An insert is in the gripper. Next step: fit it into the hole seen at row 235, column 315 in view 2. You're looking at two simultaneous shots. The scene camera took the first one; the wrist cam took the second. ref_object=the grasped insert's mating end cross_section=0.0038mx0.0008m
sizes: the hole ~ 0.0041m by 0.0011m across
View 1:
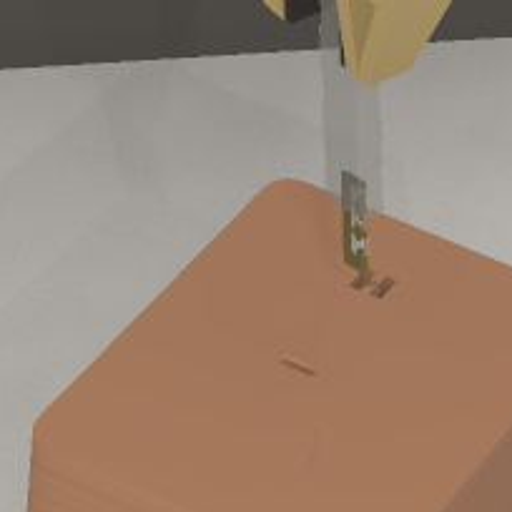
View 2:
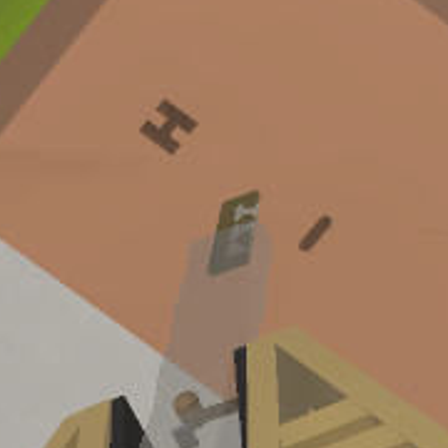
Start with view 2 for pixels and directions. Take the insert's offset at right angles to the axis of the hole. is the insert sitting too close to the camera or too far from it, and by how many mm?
too close to the camera, 8.2 mm

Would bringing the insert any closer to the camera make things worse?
Yes

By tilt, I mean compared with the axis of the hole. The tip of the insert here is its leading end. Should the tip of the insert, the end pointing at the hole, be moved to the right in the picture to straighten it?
No

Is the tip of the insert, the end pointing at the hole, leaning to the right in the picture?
Yes

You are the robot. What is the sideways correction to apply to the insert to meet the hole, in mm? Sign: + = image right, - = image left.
+5.8 mm

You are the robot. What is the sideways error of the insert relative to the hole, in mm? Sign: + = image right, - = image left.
-5.8 mm

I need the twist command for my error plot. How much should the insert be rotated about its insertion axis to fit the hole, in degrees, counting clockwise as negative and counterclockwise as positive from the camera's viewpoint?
25.5°

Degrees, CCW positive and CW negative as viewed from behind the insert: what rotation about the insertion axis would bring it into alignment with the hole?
25.5°

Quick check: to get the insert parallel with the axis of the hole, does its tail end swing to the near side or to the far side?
Near side

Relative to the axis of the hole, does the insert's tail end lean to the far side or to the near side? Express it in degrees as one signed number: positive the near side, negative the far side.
-3.7
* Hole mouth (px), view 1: [297, 365]
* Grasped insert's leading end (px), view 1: [355, 266]
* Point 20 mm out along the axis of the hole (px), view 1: [318, 214]
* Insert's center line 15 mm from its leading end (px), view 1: [352, 138]
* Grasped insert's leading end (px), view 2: [241, 199]
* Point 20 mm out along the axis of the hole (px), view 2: [345, 344]
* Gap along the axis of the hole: 7.2 mm
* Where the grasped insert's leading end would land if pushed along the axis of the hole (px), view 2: [234, 166]
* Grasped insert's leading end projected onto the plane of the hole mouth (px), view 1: [347, 319]
